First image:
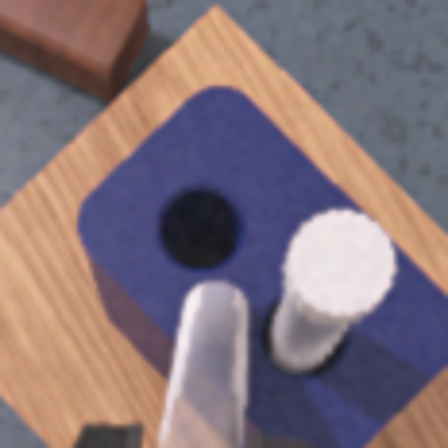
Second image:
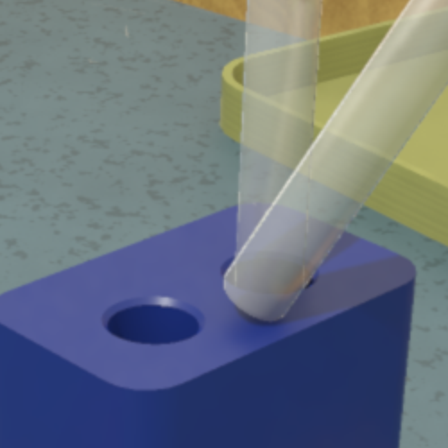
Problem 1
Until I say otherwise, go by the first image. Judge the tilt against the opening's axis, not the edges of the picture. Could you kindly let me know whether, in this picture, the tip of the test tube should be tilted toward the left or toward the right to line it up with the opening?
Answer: The tip should be tilted toward the left.

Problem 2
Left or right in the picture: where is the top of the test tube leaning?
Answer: Left

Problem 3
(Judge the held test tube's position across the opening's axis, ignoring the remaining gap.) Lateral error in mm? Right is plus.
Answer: 2 mm

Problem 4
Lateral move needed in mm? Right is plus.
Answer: -2 mm

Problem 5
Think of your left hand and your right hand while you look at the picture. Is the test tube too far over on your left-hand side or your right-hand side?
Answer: It's too far over on the right-hand side.

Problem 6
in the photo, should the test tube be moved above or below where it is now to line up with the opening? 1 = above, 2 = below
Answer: 1

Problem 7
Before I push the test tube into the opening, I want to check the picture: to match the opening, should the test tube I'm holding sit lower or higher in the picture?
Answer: higher

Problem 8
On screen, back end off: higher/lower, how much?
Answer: Lower, 28°
